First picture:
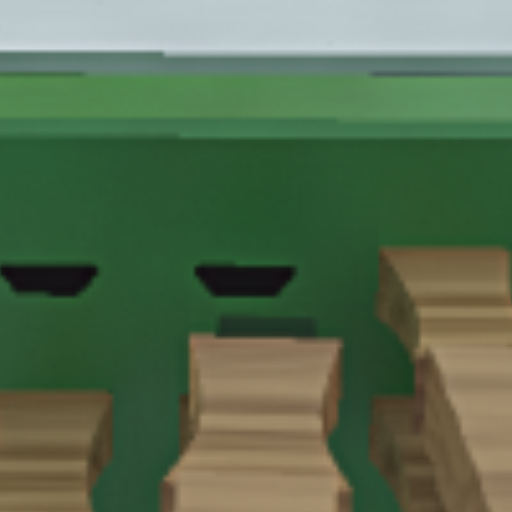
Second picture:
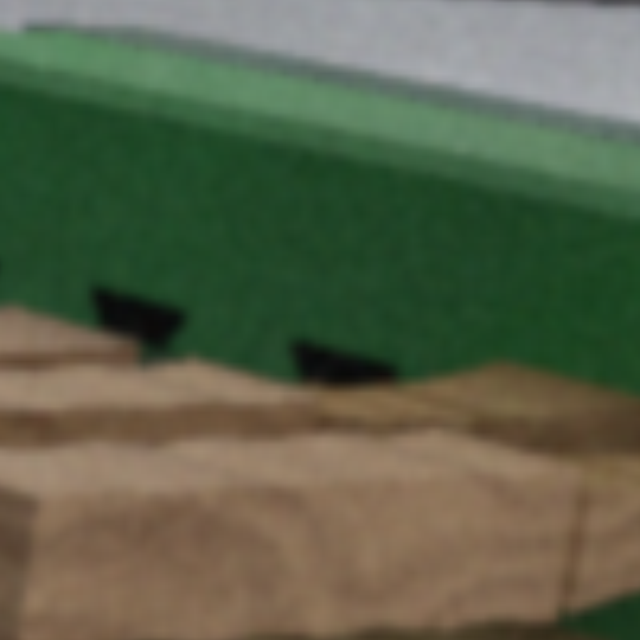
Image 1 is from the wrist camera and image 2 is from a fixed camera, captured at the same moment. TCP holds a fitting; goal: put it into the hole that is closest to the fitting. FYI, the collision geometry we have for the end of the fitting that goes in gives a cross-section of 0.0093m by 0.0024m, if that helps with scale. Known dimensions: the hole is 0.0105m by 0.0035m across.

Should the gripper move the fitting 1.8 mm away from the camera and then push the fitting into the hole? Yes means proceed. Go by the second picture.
No. Tilt the fitting's rear end 3 degrees toward the camera, pivoting on its leading end. Then make that move, and push it straight in.
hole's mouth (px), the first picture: (244, 281)
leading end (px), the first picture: (267, 327)
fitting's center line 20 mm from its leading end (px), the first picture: (262, 411)
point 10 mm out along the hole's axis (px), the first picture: (247, 315)
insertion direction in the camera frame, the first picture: [0.03, -0.38, 0.93]
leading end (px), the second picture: (212, 380)
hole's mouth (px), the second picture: (341, 375)
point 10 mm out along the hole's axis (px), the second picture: (235, 378)
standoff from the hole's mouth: 13.9 mm
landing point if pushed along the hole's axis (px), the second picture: (361, 376)
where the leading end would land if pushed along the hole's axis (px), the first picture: (262, 278)

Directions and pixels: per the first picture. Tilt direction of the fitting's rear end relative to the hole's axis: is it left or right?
left

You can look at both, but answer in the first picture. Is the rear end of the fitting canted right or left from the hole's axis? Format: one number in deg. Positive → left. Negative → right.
3
